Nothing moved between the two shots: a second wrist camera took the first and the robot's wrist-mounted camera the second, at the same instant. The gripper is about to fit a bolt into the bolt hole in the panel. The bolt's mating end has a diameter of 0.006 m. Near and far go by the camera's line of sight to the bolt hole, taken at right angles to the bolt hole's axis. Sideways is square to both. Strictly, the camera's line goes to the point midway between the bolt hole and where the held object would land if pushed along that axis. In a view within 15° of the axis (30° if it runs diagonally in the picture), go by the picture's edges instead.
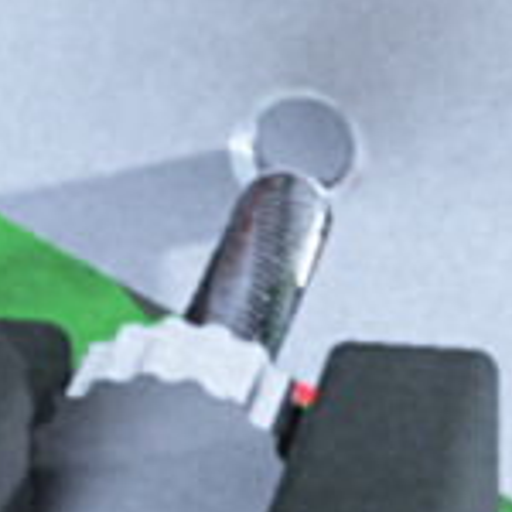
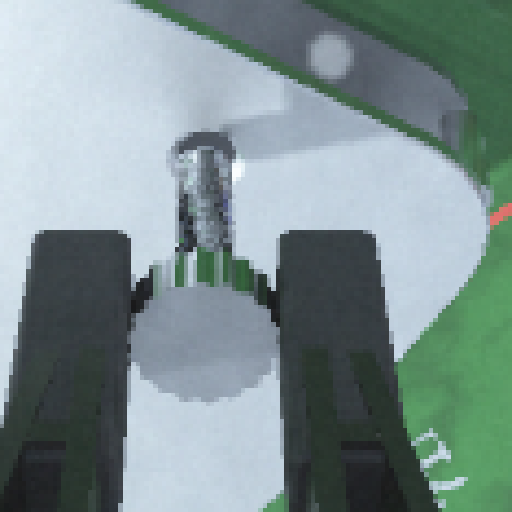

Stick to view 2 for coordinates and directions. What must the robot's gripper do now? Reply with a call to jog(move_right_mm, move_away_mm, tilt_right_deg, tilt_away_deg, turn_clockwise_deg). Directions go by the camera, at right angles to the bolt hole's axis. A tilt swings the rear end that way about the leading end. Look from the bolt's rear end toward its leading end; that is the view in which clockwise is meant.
jog(0.1, 2.0, -2, 5, 0)
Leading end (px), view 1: (286, 209)
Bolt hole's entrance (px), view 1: (299, 153)
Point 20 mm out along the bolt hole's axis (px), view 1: (233, 295)
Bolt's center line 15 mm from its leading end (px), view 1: (228, 340)
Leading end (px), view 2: (205, 168)
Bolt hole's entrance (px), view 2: (206, 160)
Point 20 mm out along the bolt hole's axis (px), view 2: (199, 281)
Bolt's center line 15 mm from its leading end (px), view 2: (204, 249)
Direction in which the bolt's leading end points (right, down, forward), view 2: [0.00, -0.56, 0.83]
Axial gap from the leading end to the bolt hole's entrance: 4.0 mm
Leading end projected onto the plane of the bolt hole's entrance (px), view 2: (206, 146)
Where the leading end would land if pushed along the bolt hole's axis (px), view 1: (298, 183)
